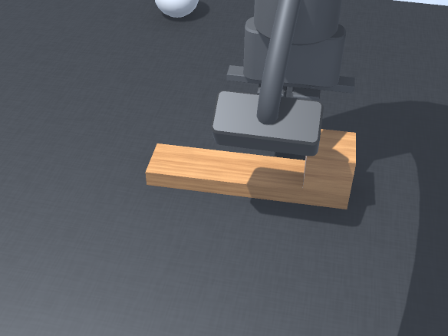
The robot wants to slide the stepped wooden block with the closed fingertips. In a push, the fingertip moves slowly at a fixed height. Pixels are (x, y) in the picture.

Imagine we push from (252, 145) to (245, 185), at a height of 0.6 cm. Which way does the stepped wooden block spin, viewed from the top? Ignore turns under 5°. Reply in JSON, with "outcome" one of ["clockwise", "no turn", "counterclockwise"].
{"outcome": "counterclockwise"}

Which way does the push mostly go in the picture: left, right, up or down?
down
